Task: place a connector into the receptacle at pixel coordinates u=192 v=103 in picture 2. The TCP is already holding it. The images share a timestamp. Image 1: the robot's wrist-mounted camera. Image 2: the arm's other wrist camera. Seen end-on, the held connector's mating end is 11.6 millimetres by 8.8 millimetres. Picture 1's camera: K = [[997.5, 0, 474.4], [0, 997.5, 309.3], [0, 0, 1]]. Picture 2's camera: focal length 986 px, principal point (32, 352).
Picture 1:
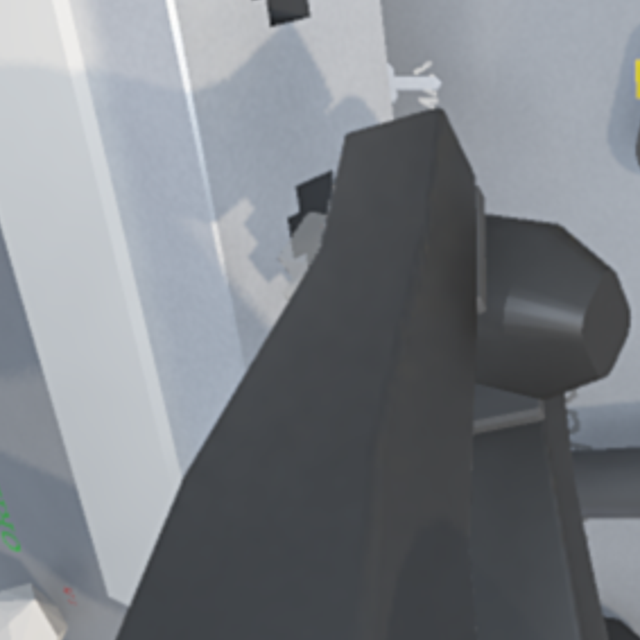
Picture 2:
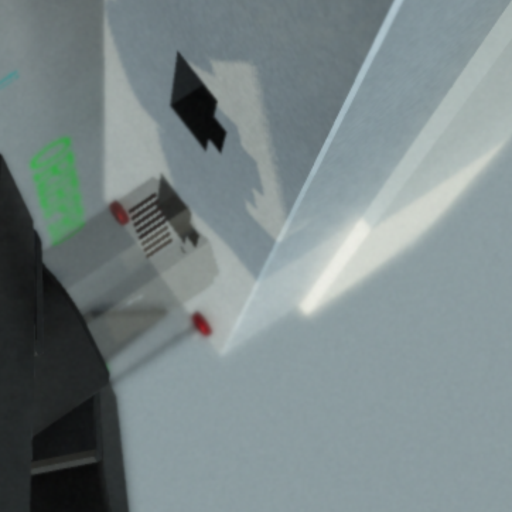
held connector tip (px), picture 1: (316, 268)
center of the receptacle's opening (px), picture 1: (321, 223)
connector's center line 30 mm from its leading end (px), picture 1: (548, 313)
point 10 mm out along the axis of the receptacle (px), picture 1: (384, 233)
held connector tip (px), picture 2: (185, 229)
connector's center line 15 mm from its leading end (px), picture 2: (67, 310)
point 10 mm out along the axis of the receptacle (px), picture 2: (115, 153)
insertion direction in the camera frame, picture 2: [0.83, -0.55, 0.07]
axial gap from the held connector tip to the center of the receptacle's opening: 9 mm
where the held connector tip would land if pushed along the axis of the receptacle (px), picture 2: (256, 183)
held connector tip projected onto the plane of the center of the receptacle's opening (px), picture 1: (257, 257)
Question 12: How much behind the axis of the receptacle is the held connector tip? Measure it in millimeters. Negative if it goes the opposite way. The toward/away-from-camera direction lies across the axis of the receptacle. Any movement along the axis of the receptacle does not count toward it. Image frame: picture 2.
-4
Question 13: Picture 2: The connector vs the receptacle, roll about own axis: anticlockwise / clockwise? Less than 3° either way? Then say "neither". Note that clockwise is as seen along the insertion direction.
anticlockwise
